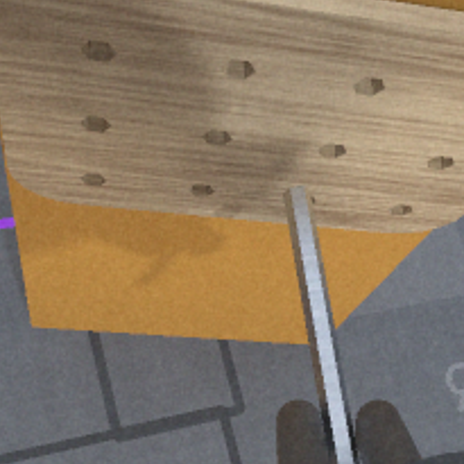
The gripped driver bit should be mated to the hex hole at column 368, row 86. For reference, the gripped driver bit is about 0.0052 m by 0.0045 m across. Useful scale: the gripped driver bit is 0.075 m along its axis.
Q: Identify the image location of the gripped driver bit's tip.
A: (296, 190)
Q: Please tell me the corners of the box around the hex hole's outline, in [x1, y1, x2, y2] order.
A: [353, 77, 384, 96]
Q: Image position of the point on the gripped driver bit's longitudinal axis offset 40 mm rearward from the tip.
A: (332, 394)
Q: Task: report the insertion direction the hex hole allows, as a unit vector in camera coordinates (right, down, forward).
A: [0.00, -0.96, 0.27]
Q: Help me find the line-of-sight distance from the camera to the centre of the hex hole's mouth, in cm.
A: 15.1 cm
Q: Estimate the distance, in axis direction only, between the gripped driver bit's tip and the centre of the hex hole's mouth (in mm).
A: 9.7 mm
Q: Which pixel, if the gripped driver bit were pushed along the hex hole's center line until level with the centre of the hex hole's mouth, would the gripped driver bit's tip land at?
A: (295, 145)
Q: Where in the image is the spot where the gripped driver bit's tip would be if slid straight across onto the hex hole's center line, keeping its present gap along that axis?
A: (370, 137)
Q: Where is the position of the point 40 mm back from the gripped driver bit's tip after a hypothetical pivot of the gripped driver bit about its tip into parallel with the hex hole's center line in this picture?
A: (298, 396)
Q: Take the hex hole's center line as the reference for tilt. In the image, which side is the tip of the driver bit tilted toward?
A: Left
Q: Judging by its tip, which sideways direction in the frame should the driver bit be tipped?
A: Right
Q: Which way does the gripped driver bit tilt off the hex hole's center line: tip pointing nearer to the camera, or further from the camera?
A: nearer
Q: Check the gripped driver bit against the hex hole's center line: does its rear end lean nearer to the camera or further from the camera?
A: further
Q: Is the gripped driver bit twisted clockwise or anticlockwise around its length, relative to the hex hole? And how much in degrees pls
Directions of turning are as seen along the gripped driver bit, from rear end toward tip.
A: Hard to tell from this view: probably between 12 deg clockwise and 18 deg anticlockwise. A closer look or another angle would help.
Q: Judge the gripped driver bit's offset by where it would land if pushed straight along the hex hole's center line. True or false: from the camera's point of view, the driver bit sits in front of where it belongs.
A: False
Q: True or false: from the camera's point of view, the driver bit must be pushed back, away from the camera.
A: False
